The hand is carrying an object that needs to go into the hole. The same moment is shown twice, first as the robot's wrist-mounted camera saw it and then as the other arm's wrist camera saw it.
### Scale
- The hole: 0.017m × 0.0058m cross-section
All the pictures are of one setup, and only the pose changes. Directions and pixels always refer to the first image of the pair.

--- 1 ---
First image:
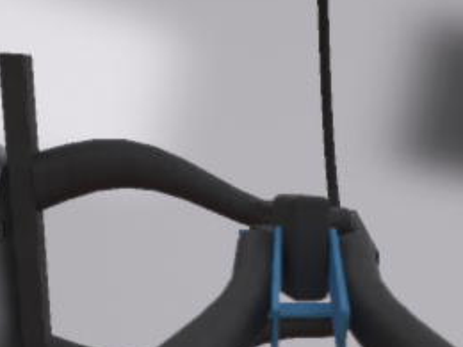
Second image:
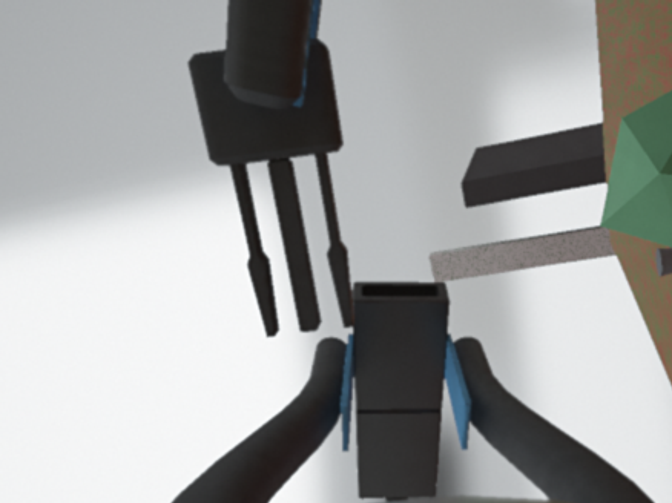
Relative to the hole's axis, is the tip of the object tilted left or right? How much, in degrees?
left, 16°

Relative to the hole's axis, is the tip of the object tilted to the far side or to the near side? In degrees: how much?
far side, 5°

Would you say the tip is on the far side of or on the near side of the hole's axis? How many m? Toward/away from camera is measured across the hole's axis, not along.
near side, 0.0212 m

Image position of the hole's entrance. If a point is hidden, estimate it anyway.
[359, 289]

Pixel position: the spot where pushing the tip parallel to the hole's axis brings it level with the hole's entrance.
[259, 226]

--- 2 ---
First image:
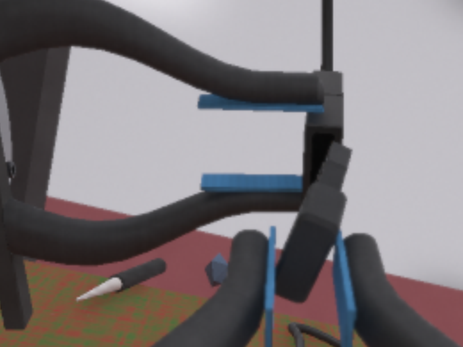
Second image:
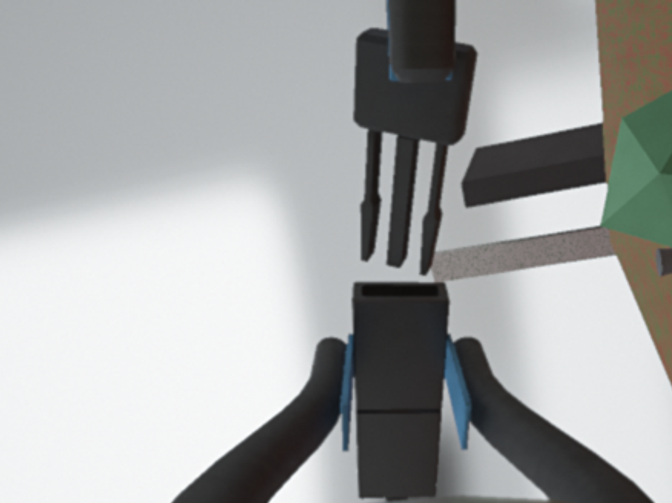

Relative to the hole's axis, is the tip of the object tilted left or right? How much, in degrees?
right, 7°

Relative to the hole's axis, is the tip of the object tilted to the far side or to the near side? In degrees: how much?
near side, 4°

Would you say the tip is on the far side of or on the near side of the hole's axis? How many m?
near side, 0.0008 m

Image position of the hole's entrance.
[321, 165]

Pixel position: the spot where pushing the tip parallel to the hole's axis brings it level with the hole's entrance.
[331, 163]

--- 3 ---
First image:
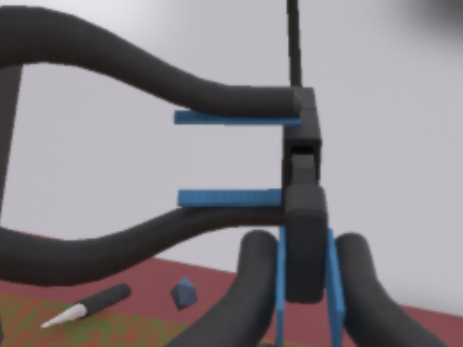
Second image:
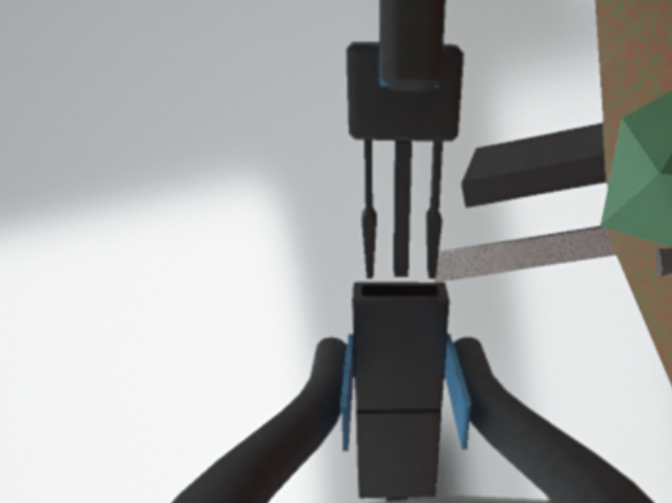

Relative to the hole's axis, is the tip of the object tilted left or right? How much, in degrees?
0°

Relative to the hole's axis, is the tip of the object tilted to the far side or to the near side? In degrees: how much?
0°

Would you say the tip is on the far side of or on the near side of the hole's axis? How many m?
0.0000 m

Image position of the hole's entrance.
[300, 178]

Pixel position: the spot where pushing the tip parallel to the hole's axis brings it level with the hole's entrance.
[300, 178]
